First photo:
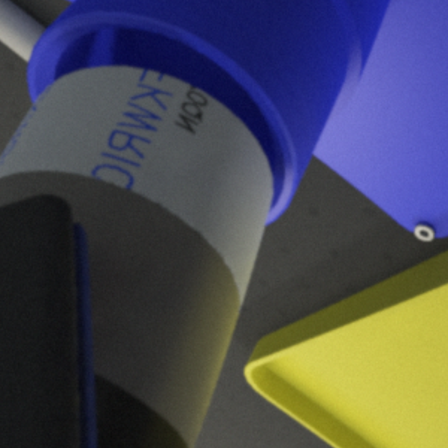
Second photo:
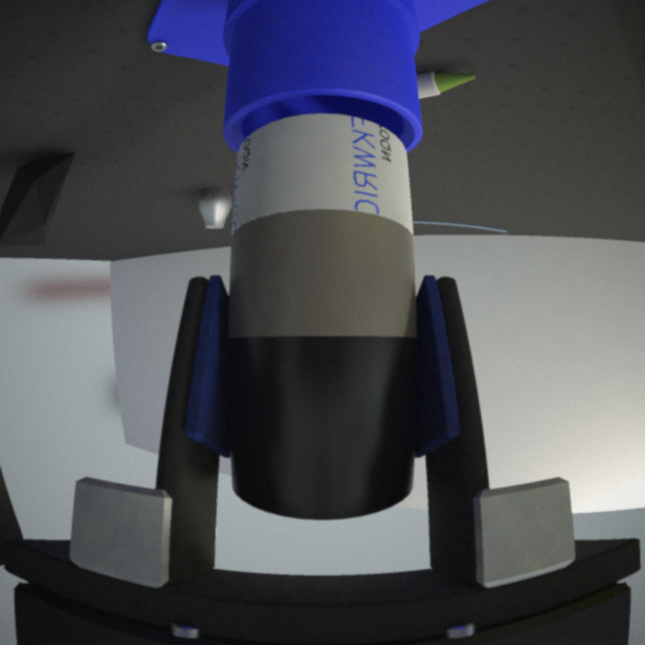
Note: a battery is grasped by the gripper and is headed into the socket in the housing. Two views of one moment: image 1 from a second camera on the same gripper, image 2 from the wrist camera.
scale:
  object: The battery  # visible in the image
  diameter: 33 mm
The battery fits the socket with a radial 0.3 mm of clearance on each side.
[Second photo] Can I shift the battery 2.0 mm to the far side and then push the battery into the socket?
No. Swing the battery's tail end 9° to the far side, pivoting on its leading end. Then make that move, and guide it straight in.
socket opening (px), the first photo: (153, 137)
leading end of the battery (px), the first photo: (147, 166)
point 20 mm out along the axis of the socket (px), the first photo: (79, 247)
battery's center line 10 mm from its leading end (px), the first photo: (121, 224)
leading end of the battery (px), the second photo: (322, 161)
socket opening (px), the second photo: (322, 139)
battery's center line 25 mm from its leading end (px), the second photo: (322, 285)
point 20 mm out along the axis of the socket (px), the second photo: (323, 233)
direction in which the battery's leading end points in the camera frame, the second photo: [0.00, -1.00, 0.07]
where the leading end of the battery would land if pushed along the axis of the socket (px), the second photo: (321, 136)
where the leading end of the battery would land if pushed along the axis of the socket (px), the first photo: (165, 138)
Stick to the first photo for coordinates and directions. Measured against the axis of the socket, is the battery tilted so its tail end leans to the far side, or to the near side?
near side
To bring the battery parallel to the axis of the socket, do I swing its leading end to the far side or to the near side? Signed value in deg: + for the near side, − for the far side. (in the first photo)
+6
